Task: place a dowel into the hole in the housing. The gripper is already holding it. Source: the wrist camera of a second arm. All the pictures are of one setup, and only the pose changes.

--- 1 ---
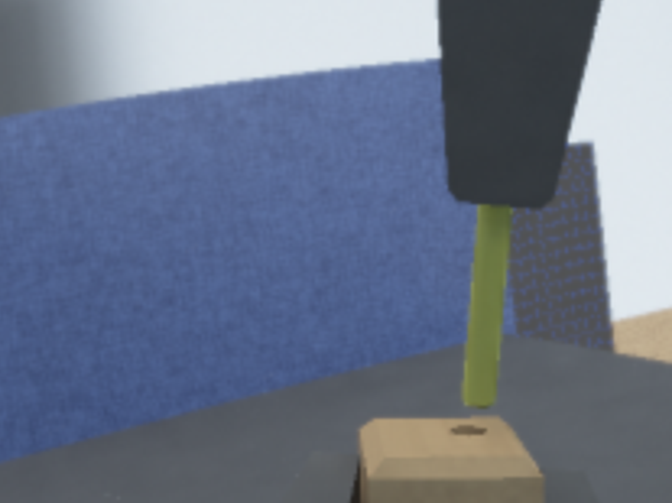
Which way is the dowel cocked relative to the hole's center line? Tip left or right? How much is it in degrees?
left, 3°
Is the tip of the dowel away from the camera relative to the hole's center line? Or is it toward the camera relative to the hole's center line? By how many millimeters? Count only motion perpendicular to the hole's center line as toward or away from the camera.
away, 4 mm
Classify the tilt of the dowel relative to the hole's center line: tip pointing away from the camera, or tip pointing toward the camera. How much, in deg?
0°

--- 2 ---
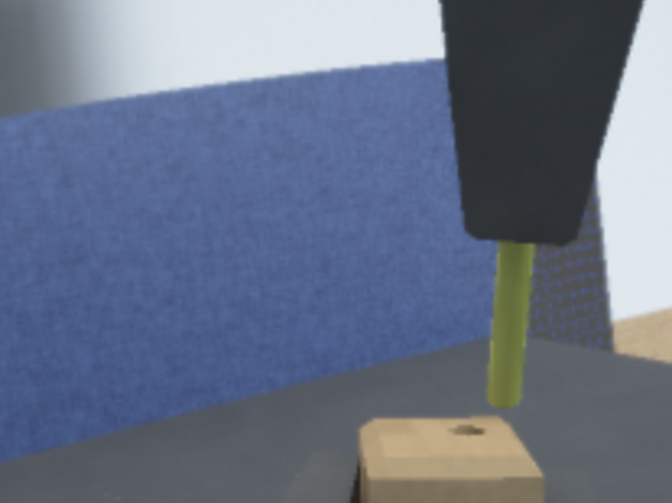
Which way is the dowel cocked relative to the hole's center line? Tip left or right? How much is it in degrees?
left, 2°
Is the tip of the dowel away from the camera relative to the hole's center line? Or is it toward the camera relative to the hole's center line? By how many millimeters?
away, 5 mm
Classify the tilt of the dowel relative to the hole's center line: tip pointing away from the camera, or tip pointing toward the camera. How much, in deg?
away, 20°

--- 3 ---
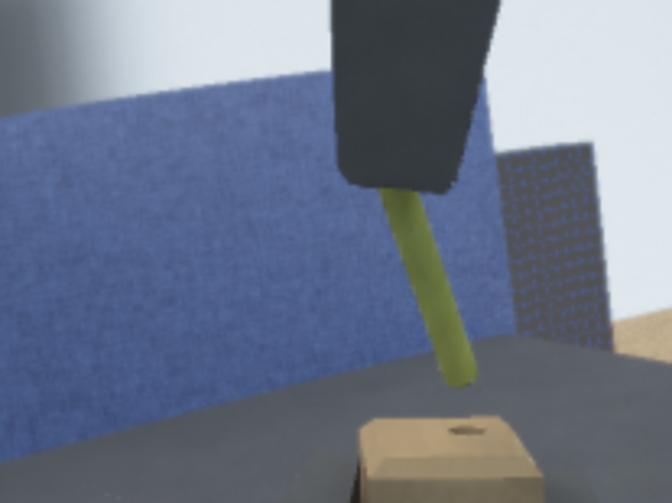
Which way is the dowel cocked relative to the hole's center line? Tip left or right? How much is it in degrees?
right, 18°
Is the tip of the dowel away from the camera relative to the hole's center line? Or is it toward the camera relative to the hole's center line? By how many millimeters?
toward, 1 mm
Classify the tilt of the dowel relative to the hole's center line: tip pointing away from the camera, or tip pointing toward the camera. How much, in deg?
away, 19°

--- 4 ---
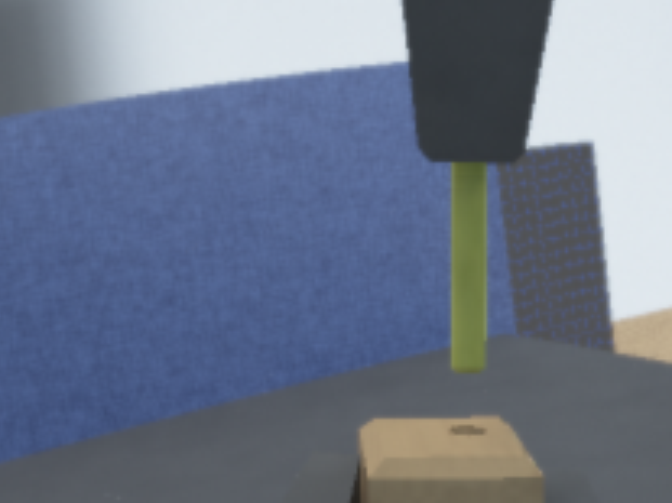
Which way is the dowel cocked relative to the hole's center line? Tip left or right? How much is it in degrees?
right, 2°
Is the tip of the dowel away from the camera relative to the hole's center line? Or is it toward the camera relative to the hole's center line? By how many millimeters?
0 mm
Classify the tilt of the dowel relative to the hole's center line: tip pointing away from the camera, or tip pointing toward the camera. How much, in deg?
toward, 7°

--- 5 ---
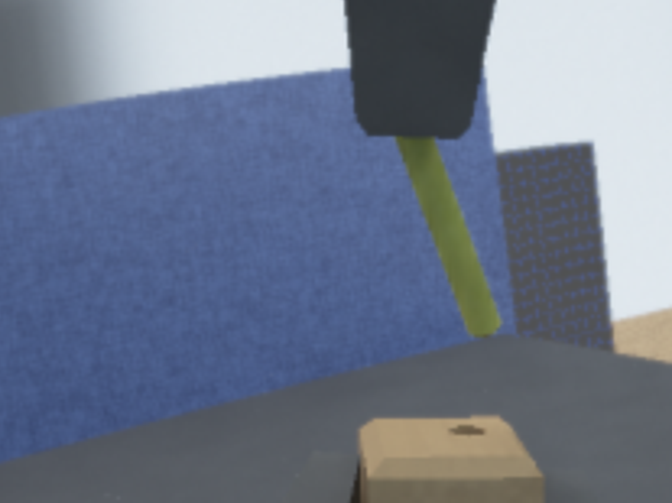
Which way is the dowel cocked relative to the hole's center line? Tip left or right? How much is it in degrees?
right, 21°
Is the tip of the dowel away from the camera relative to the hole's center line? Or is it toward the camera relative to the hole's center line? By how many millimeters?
away, 1 mm
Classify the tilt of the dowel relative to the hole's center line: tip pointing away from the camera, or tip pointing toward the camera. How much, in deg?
away, 15°

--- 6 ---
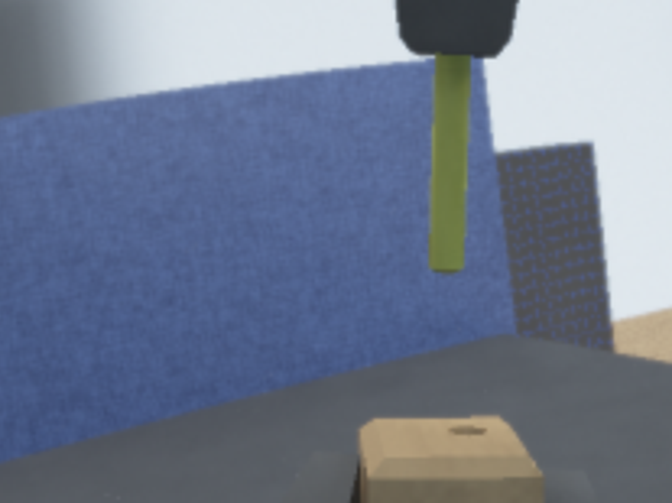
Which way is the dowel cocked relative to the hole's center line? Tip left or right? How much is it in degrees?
0°
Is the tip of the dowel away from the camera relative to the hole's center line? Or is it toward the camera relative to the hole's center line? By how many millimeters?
toward, 1 mm
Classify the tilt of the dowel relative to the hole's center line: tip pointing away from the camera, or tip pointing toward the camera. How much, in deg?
away, 2°

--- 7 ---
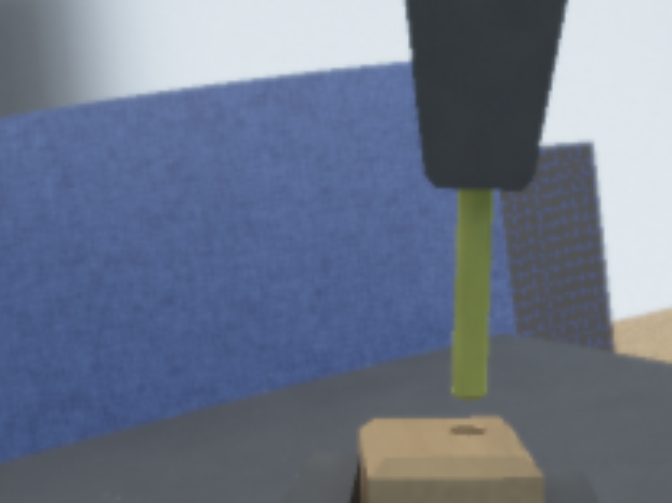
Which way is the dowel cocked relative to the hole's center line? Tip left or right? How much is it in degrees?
0°
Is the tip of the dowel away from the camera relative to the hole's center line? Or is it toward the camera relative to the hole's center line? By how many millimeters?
0 mm
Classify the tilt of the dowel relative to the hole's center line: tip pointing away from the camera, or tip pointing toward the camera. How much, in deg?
0°

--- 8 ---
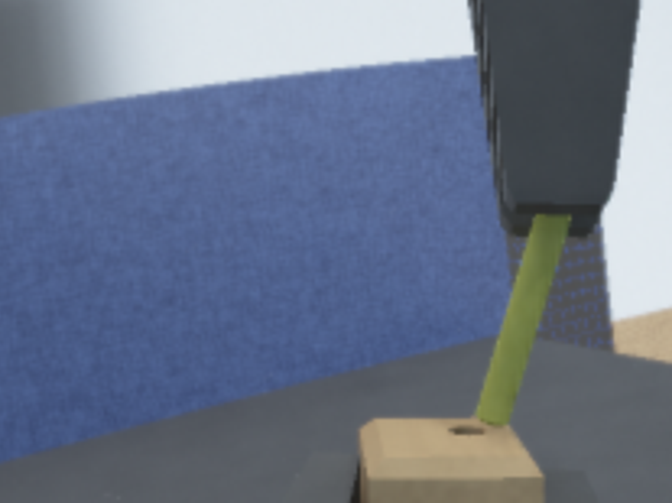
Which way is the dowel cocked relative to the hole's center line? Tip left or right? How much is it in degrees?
left, 14°
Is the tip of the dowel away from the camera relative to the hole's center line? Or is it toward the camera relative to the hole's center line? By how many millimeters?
0 mm
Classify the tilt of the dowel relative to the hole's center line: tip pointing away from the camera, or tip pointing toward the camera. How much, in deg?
toward, 2°
